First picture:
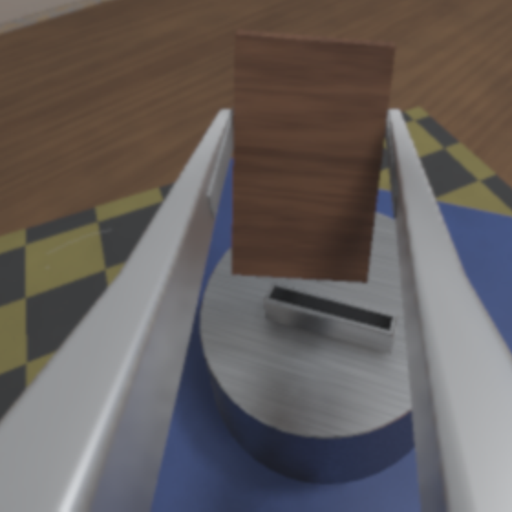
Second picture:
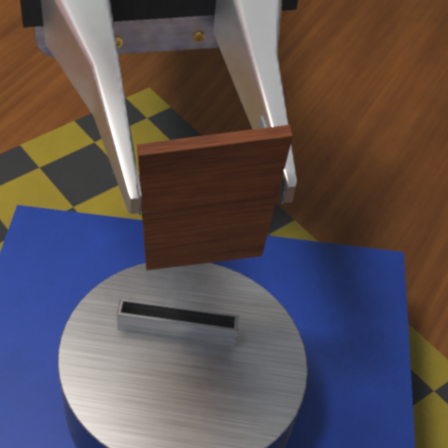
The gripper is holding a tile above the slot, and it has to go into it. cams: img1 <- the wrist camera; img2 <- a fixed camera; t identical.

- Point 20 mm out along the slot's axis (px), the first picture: [329, 268]
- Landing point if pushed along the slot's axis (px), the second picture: [198, 299]
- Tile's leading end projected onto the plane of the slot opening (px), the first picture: [302, 323]
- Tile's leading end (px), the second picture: [203, 258]
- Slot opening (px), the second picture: [177, 314]
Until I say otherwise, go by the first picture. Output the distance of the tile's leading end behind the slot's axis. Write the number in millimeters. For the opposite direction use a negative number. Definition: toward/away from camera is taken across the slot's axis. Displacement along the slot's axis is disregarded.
-5
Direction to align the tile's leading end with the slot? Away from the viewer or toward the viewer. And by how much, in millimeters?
Away, 5 mm
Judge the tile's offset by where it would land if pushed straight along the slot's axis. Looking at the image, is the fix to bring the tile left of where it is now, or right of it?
The fix is to bring it right.
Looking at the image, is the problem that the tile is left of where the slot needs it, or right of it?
It's left of it.
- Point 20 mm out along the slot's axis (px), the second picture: [180, 282]
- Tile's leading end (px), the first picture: [300, 275]
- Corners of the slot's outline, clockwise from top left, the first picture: [274, 285], [393, 316], [389, 331], [268, 298]
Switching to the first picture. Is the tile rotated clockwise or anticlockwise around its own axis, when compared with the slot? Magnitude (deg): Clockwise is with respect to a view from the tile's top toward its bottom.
Anticlockwise, 15.9 degrees
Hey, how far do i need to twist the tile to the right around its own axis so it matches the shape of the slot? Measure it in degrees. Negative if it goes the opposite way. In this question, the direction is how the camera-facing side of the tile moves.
-15.9
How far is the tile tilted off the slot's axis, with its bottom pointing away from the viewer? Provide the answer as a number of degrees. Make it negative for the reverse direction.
-13.3
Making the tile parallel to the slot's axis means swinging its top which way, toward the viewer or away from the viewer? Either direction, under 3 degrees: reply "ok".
Toward
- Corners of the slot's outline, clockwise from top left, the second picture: [123, 301], [235, 316], [234, 328], [120, 312]
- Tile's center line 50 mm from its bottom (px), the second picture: [210, 186]
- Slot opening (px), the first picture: [329, 307]
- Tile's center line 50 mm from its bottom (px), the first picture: [310, 123]
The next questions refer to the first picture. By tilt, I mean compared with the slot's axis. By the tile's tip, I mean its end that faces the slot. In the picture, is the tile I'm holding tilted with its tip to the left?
Yes
